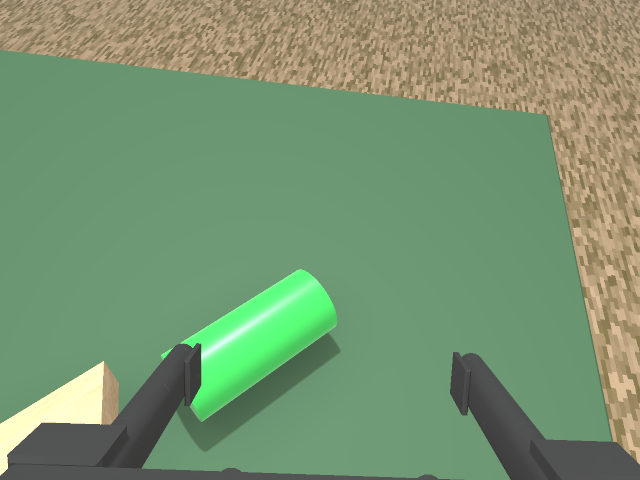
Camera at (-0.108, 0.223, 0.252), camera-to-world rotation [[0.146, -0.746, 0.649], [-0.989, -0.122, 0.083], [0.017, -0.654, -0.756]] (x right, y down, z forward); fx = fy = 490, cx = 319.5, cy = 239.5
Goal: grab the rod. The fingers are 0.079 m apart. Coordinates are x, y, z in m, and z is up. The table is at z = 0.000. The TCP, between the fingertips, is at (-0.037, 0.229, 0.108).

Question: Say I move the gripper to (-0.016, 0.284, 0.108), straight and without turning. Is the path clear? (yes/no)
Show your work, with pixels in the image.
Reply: Path of the gripper's tip: (326, 368) to (180, 291)
Height above the table: 0.108 m to 0.108 m
Nothing is in the way.
Answer: yes
